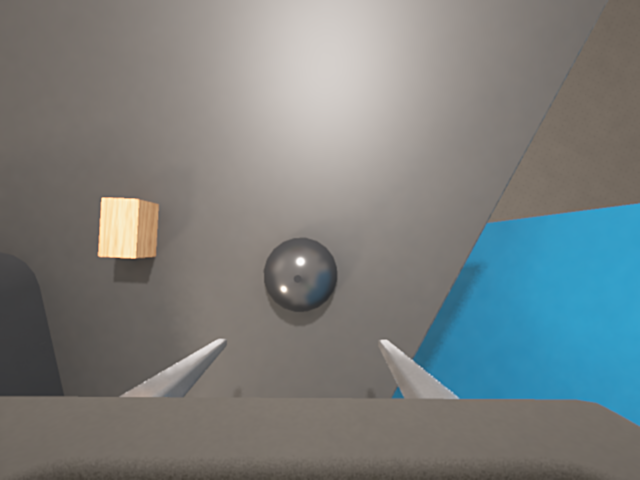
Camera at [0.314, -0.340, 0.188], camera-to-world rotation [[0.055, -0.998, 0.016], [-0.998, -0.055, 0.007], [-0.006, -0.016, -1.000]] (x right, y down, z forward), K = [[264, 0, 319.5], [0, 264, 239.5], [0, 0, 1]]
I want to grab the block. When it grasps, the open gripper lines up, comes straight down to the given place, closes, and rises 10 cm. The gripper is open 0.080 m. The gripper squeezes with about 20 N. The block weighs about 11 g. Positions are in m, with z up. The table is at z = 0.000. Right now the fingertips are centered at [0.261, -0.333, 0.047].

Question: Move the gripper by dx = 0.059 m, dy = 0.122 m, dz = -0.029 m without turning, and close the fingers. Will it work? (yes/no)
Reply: yes
